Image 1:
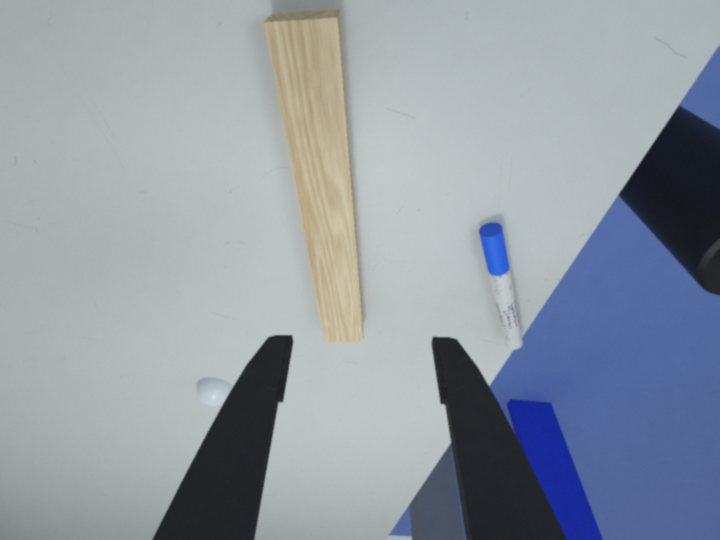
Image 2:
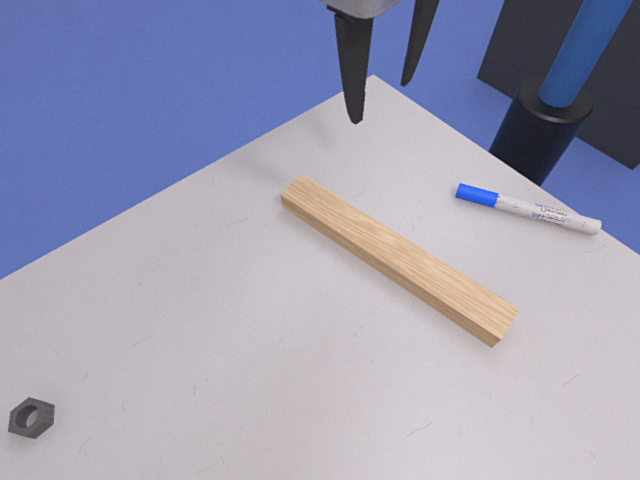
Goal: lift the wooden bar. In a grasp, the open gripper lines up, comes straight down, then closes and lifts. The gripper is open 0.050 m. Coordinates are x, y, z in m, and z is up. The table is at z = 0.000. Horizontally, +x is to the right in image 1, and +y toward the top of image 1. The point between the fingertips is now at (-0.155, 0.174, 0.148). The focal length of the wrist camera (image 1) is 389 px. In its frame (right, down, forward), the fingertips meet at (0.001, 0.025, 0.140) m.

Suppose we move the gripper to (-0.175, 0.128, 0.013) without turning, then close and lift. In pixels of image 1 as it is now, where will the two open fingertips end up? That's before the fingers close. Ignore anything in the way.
(300, 225) and (371, 225)

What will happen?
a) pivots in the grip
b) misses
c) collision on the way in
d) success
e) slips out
d

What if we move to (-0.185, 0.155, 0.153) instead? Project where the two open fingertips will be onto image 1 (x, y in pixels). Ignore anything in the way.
(219, 379) and (349, 380)

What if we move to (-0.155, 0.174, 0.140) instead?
(295, 322) and (429, 323)

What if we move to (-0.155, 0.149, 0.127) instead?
(307, 334) and (420, 336)

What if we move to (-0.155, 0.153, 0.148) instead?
(299, 370) and (425, 372)
